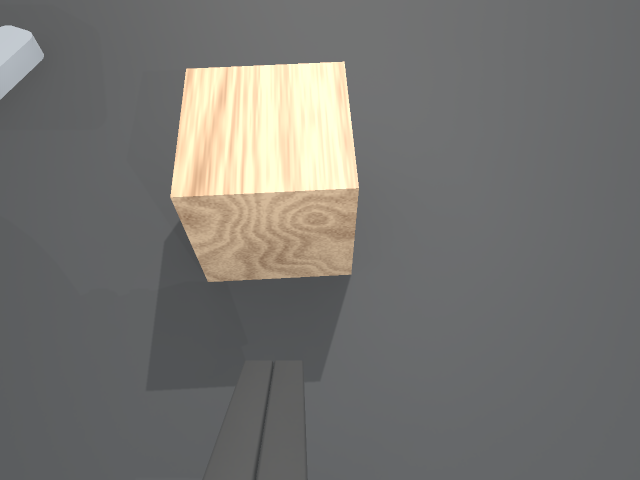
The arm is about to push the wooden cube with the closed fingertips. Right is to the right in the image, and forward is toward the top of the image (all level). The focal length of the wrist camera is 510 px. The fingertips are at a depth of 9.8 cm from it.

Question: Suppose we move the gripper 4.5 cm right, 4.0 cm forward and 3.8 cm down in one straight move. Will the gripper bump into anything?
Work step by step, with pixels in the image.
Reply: Path of the gripper's tip: (274, 386) to (444, 285)
Height above the table: 2.6 cm to -1.3 cm
After 4.0 cm, a finger hits the table at (388, 339).
Answer: Yes.

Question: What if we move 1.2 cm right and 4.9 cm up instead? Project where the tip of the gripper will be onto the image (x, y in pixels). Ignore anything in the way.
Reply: (348, 265)

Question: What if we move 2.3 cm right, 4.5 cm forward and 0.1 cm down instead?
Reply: (381, 199)
